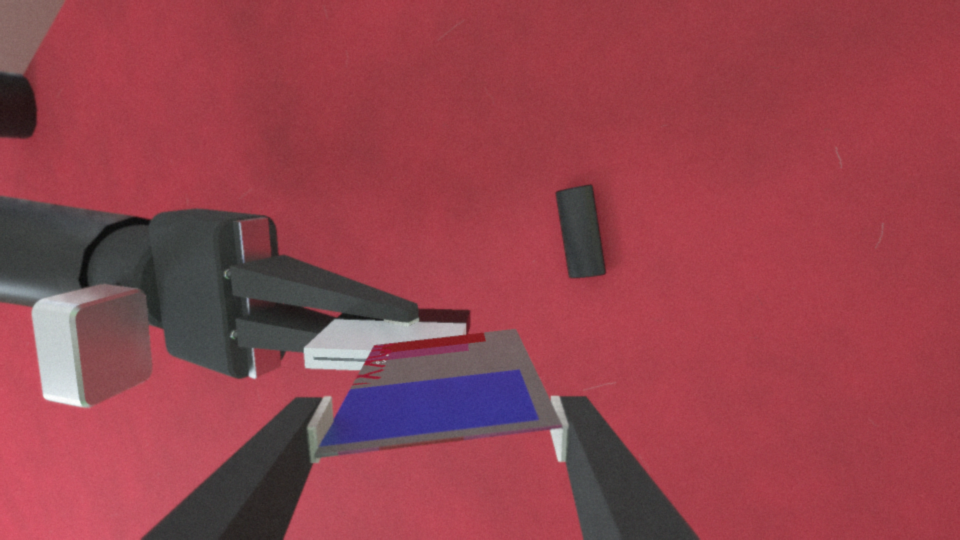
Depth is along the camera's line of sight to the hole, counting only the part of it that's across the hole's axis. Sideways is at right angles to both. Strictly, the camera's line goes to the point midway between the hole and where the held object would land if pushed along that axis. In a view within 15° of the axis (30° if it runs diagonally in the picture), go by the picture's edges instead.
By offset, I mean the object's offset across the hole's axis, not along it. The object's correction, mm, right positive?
-18.1 mm
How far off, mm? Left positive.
-18.1 mm
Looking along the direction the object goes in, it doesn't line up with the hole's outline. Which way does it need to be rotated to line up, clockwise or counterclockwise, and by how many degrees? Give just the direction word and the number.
clockwise 6
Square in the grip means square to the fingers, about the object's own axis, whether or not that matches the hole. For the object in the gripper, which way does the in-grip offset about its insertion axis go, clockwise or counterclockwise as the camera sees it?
counterclockwise
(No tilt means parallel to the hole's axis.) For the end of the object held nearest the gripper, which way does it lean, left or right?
right
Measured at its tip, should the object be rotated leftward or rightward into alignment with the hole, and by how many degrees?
Rightward, 4°
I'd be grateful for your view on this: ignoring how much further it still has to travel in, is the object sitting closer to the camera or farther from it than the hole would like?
closer
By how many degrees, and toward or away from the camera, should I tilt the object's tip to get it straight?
9 degrees, toward the camera.
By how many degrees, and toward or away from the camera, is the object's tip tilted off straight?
9 degrees, away from the camera.
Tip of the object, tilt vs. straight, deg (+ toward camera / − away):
-9°
